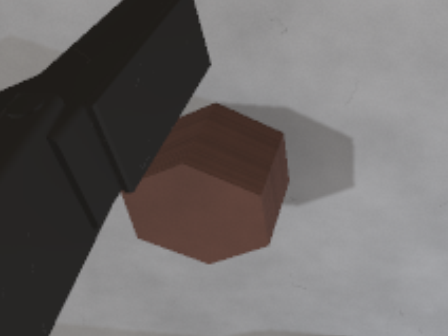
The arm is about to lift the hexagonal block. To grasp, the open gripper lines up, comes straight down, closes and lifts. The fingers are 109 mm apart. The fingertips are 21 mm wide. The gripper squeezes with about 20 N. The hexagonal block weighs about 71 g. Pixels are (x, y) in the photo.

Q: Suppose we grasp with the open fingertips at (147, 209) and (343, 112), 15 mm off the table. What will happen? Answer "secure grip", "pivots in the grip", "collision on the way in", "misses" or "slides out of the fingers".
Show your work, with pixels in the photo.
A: Way in: clear.
The fingers overlap it by 17 mm from their tips.
Width at the pads: 60 mm
Once gripped, the pads press on it head-on.
Weight: about 71 g
Center of mass: (212, 184), 2 mm horizontally from the middle of where it's gripped
The pads can hold that.
Answer: secure grip
